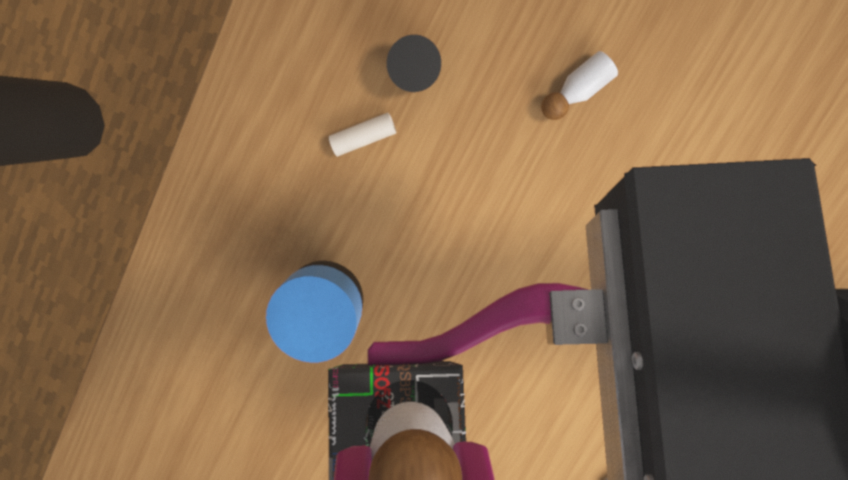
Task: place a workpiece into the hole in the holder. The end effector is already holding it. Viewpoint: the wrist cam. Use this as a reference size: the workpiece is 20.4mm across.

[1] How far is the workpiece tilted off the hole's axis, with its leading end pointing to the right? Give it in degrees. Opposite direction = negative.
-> 0
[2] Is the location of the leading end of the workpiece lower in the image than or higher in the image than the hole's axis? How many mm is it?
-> lower, 2.5 mm
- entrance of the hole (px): (409, 425)
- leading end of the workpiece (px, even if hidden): (410, 440)
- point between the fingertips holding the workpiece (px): (412, 450)
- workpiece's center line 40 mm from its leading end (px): (414, 473)
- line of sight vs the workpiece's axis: 9°
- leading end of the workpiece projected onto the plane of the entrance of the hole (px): (409, 434)
